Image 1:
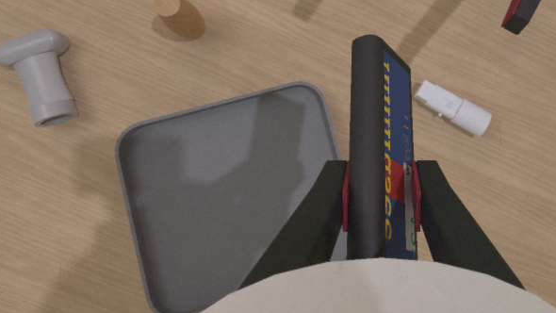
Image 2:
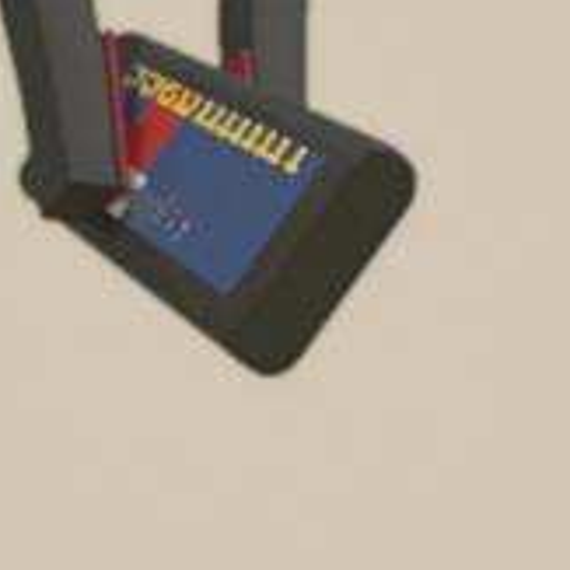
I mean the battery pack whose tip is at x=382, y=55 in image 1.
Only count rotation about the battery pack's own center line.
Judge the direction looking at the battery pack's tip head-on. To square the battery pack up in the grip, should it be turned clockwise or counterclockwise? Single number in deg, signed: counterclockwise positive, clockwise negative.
28

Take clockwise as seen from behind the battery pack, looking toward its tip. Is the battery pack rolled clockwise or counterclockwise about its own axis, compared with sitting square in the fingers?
counterclockwise

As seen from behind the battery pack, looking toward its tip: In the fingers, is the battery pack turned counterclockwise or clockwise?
counterclockwise

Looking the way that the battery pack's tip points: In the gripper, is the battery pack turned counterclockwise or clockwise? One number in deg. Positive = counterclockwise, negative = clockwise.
28
